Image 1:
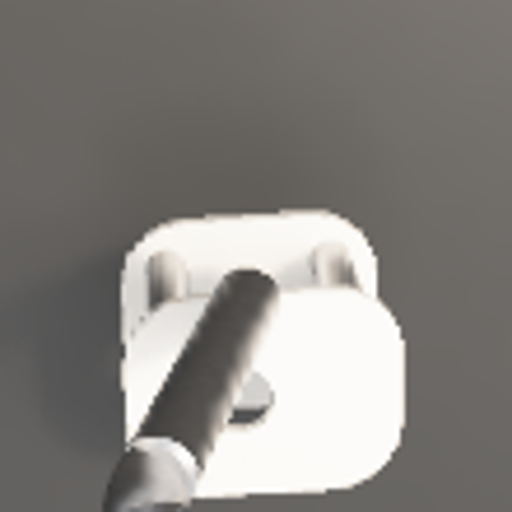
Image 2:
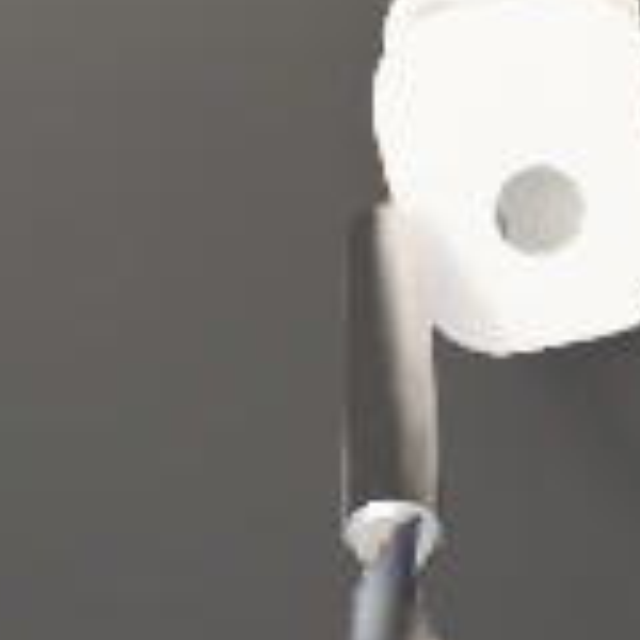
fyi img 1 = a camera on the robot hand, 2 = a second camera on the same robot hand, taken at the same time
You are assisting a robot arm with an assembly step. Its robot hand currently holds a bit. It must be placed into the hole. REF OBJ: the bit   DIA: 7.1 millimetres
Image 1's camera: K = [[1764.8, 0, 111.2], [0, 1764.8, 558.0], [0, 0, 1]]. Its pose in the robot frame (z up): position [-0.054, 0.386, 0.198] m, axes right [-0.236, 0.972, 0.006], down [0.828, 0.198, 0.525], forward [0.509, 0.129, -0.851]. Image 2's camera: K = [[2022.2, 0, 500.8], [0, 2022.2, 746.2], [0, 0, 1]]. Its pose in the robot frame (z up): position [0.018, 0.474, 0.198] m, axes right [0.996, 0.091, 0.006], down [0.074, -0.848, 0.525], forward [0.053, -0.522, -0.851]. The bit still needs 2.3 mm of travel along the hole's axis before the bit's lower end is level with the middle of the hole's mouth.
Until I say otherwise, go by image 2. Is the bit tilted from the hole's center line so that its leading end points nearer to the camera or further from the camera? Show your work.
Leading end at [386, 236]
30 mm back along its center line: [391, 457]
If it were straight, that would be at [369, 362]
The difference has a component of 99.3 px further from the camera
At about 12.5 px/mm, that's 99.3 / 12.5 = 7.9 mm
Its rear end leans asin(7.9 / 30) = 15° that way, so its leading end points nearer to the camera
=> Nearer
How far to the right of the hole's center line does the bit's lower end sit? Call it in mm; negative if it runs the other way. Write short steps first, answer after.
Leading end at [386, 236], hole at [539, 212]
Gap along the axis ≈ 2.3 mm
Pushed straight in, it lands at [387, 228]
Its miss has a component of 151.7 px to the left
Scale that way ≈ 11.47 px/mm
Offset = 151.7 / 11.47 = 13.2 mm
=> -13.2
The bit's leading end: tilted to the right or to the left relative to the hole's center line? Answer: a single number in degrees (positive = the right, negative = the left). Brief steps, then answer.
Leading end at [386, 236]
30 mm back along its center line: [391, 457]
If it were straight, that would be at [369, 362]
The difference has a component of 22.5 px to the right
At about 13.35 px/mm, that's 22.5 / 13.35 = 1.7 mm
Its rear end leans asin(1.7 / 30) = 3° that way, so its leading end points to the left
=> -3
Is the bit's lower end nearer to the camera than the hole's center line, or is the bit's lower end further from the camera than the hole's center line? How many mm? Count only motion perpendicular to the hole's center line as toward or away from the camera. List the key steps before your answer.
Image 2: leading end at [386, 236], hole at [539, 212]
Image 1: leading end at [249, 296], hole at [237, 401]
Let g be the gap along the axis, d the offset away from image 2's camera, and s the offset to the right in image 2
s ≈ -13.2 mm
In image 2 it looks 0.9 mm out along the axis: 0.29 g + 0.95 d + 0.12 s = 0.9
In image 1 it looks -10.6 mm out along the axis: 0.45 g - 0.31 d + 0.83 s = -10.6
Solving: g = 2.1 mm, d = 2.0 mm
=> Further, 2.0 mm
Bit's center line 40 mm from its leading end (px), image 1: [156, 477]
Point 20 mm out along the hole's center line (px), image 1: [250, 490]
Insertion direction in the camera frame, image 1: [-0.01, -0.53, 0.85]
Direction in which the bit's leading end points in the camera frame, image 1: [0.26, -0.51, 0.82]
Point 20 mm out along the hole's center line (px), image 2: [545, 288]
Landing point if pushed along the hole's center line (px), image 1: [248, 287]
